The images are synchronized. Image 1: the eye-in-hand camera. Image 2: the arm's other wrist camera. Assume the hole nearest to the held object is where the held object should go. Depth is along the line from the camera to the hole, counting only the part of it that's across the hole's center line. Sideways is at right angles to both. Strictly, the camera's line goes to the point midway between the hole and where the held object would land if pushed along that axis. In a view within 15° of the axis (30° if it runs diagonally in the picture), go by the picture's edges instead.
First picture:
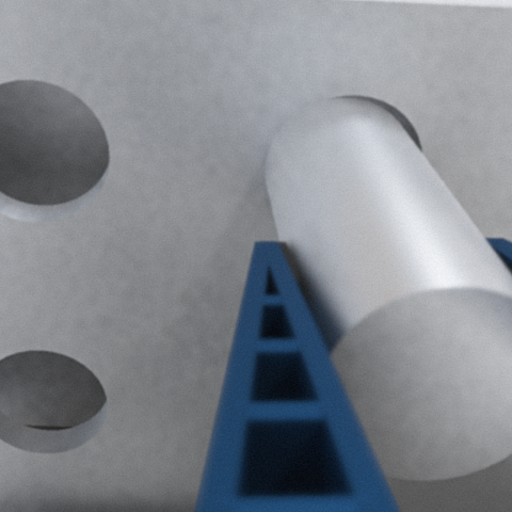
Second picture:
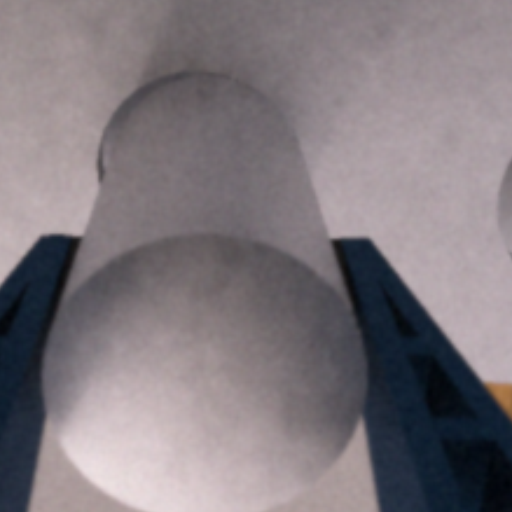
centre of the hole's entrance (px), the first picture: (346, 168)
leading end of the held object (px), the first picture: (338, 168)
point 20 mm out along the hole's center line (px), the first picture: (367, 213)
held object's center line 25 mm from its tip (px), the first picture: (364, 226)
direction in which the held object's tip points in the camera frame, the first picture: [0.00, -0.44, 0.90]
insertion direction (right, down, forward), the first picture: [0.00, -0.44, 0.90]
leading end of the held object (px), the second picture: (207, 171)
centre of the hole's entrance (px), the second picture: (196, 170)
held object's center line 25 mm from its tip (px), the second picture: (207, 226)
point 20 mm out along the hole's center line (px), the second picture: (194, 212)
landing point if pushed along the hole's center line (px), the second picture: (207, 171)
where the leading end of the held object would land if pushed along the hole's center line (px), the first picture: (338, 167)

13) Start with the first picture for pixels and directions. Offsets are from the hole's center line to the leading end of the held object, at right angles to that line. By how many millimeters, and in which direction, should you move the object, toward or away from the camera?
0.9 mm away from the camera

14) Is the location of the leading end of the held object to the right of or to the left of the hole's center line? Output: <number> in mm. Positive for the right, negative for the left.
-1.4

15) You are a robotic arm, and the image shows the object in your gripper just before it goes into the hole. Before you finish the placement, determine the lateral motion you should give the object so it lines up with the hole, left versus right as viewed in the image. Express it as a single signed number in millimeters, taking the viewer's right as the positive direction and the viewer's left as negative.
+1.4 mm
